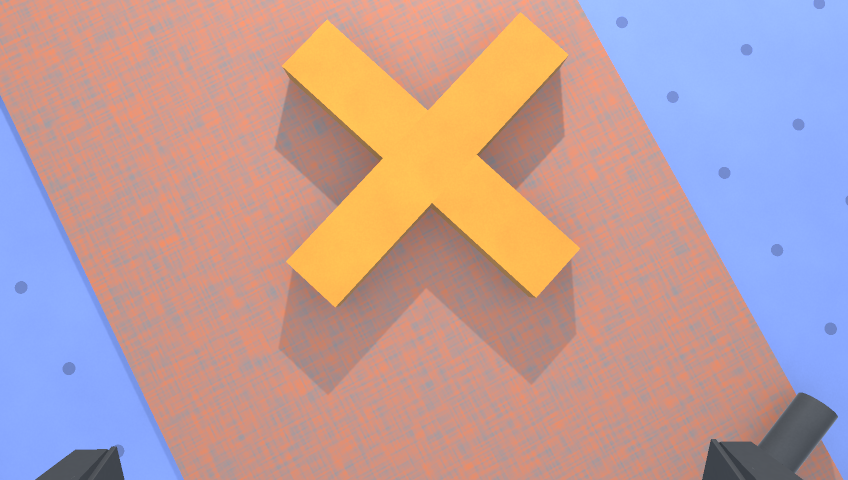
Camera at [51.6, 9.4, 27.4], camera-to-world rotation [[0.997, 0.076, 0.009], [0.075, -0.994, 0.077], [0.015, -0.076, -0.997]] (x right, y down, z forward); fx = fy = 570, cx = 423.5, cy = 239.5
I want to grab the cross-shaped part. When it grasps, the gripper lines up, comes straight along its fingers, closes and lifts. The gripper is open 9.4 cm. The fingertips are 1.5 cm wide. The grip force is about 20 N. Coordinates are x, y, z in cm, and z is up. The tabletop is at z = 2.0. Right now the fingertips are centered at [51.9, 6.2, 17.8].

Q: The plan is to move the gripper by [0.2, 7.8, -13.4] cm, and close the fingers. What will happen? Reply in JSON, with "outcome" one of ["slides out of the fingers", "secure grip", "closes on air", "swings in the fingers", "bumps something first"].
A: {"outcome": "closes on air"}

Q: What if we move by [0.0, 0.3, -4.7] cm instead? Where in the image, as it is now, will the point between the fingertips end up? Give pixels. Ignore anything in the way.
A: [416, 403]

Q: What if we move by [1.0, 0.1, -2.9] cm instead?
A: [464, 433]

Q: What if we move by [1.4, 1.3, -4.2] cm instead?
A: [477, 369]

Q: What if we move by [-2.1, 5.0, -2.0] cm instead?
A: [334, 187]

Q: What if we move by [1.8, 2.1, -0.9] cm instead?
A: [523, 349]
